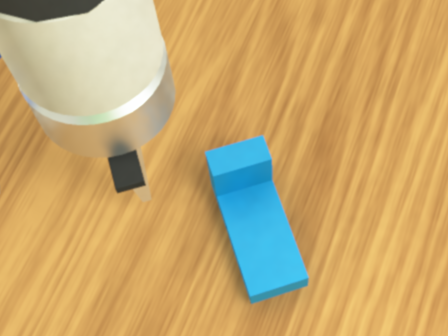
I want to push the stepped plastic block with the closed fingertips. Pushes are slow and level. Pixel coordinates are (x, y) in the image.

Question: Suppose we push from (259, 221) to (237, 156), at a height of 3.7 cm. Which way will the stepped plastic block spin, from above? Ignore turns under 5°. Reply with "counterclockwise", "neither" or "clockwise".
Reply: neither
